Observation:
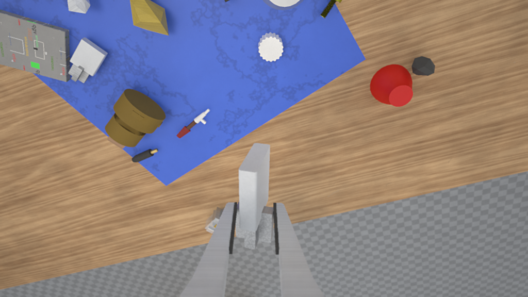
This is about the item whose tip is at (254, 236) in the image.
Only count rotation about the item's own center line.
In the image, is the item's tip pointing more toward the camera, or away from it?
away

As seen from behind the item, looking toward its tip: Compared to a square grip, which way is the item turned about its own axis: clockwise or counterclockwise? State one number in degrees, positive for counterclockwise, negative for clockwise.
-14

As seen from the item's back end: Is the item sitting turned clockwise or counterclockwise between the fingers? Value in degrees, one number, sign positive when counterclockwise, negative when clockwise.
-14
